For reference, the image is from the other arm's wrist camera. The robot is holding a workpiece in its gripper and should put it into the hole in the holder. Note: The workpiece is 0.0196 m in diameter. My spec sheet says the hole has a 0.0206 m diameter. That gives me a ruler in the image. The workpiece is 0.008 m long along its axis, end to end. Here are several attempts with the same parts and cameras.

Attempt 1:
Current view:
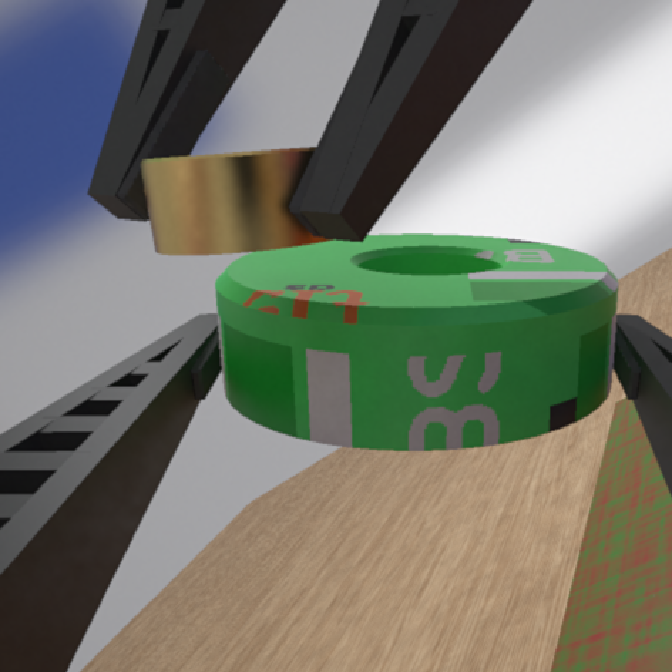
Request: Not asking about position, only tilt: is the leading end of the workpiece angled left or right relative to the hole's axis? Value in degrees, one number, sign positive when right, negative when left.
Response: 4
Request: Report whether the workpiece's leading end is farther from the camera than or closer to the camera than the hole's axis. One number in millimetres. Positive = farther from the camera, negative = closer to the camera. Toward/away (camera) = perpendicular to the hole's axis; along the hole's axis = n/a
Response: -28.8
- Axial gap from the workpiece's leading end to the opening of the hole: 7.6 mm

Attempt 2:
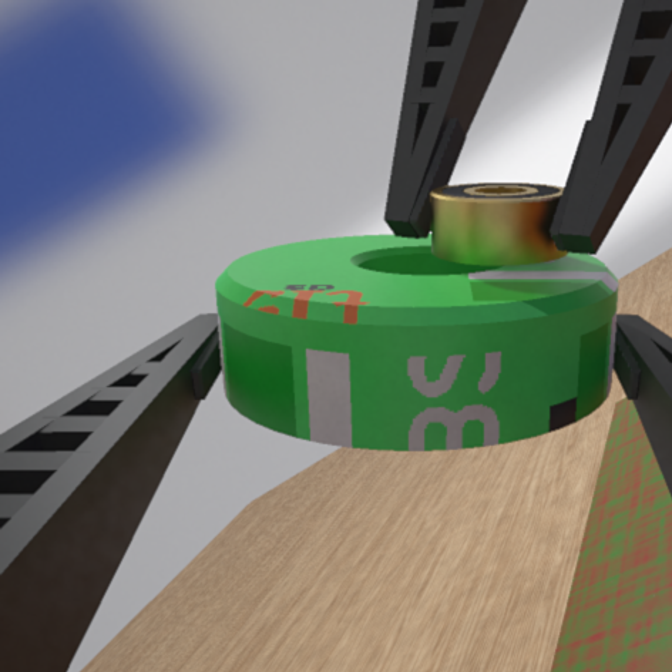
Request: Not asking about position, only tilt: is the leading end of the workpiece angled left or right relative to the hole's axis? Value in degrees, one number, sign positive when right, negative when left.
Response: 1
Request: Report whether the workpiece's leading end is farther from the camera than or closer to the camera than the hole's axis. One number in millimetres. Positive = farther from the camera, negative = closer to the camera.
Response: 1.5
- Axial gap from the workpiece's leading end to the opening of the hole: 1.1 mm

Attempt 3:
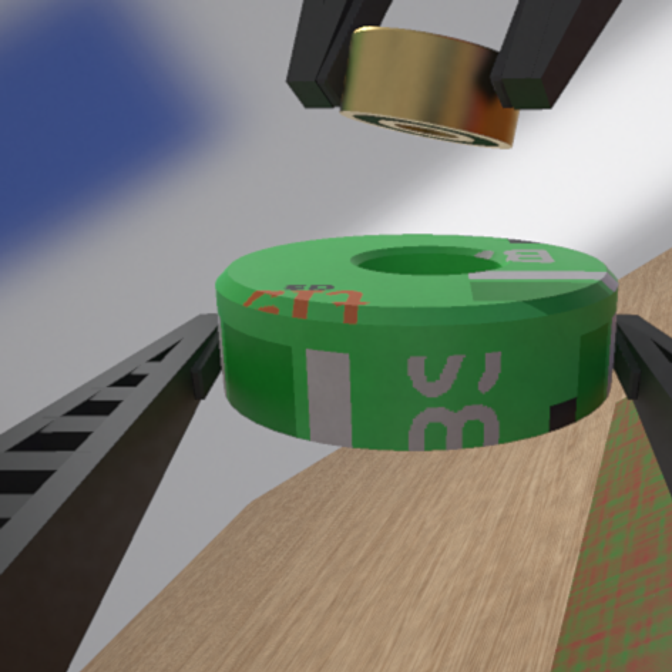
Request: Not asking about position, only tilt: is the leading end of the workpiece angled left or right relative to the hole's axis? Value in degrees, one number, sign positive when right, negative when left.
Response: -11
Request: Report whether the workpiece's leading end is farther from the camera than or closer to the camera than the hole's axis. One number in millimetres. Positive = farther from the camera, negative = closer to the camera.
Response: -18.4
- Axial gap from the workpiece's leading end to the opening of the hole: 17.9 mm

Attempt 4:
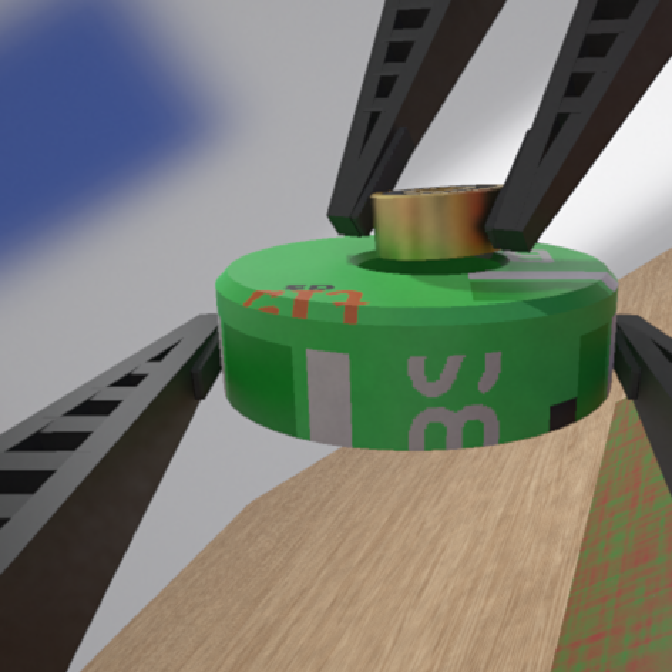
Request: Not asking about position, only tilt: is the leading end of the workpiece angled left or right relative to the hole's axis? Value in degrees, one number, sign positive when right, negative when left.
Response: 5
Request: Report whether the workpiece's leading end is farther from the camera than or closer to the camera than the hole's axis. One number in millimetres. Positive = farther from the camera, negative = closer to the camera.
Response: 2.6
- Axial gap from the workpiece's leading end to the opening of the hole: 1.0 mm

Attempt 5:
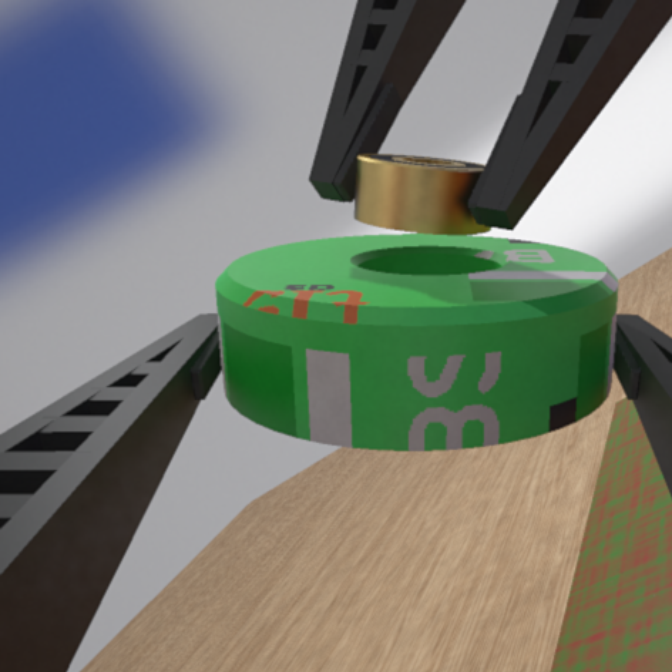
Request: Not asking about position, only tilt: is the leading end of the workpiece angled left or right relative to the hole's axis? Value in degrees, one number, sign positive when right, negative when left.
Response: -5
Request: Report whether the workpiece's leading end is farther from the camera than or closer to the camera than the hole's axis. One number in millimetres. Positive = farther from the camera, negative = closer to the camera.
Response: 1.6
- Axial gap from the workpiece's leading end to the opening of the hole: 5.0 mm

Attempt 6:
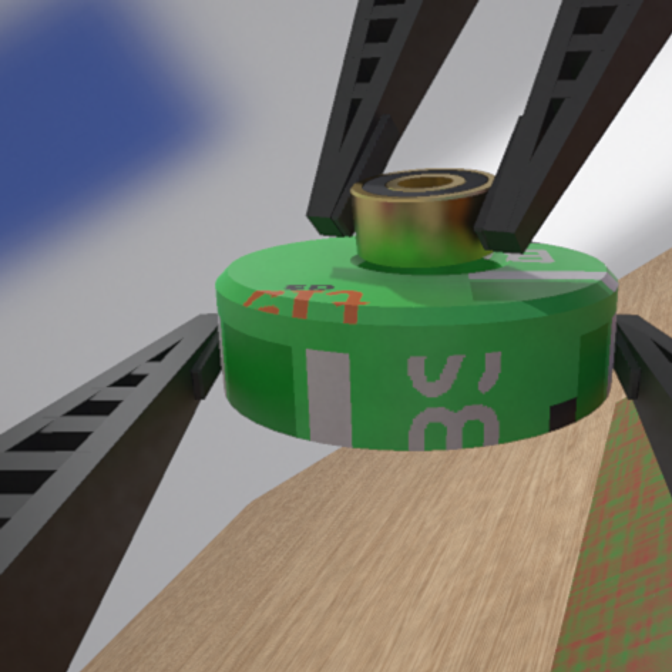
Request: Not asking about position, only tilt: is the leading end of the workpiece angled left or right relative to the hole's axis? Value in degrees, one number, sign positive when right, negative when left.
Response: 4
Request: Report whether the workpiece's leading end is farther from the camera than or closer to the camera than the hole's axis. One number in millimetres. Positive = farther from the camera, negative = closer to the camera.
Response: -4.5
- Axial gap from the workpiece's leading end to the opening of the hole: 2.8 mm

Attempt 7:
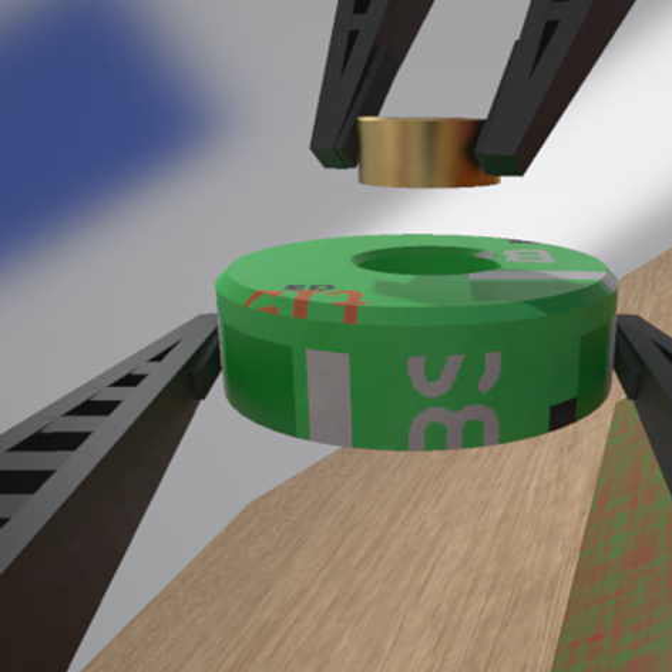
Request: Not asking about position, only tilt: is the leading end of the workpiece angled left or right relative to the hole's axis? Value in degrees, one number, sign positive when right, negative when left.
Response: 0
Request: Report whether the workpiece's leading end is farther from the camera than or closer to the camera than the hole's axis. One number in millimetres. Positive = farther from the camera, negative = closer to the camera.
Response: 0.0
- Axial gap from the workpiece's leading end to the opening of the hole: 10.8 mm

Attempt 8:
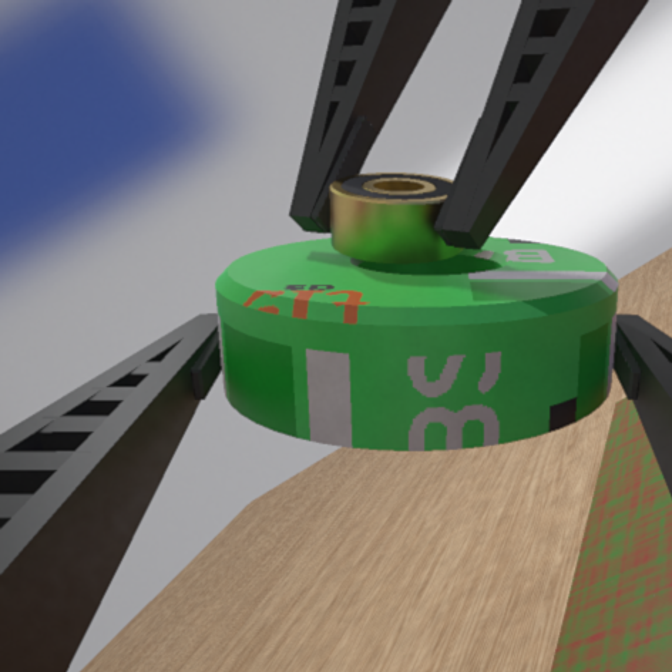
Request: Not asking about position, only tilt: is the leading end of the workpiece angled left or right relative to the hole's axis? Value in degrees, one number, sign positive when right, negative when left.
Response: -2
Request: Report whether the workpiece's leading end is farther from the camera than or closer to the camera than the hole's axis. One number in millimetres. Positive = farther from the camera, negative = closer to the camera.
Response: 5.4
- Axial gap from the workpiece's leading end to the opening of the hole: 1.4 mm
